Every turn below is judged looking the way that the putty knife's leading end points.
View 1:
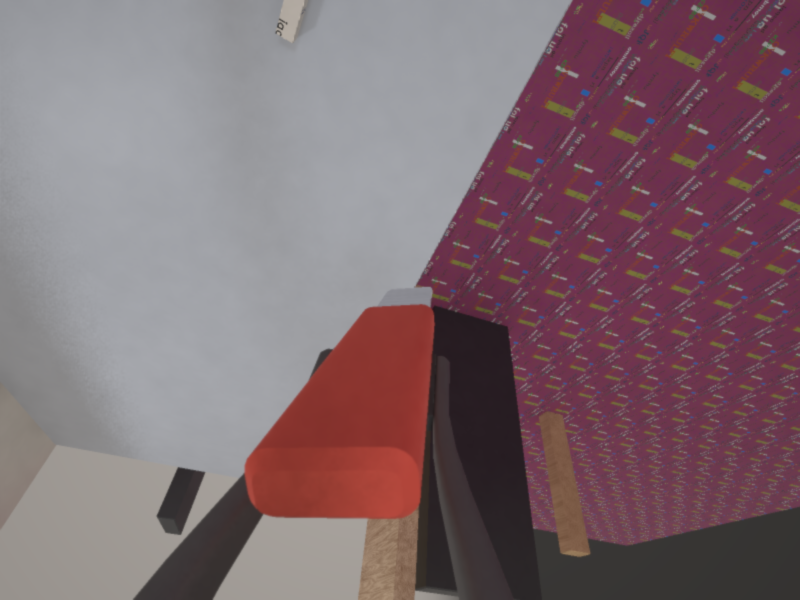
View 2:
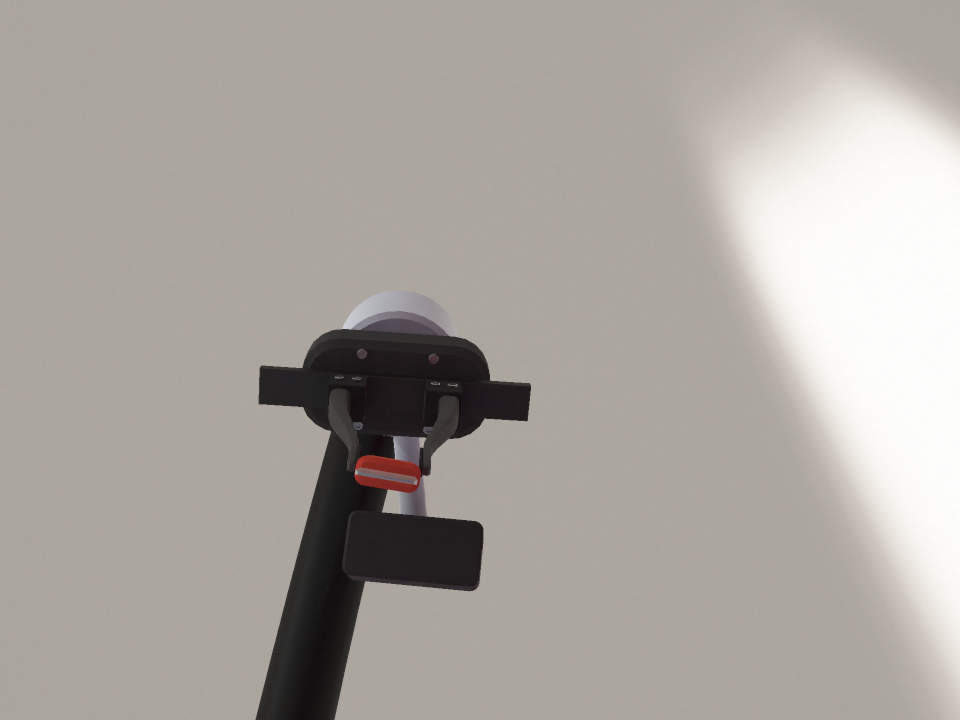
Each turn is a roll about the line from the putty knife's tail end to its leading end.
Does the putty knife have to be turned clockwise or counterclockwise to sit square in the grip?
clockwise
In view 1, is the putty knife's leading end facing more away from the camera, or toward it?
away
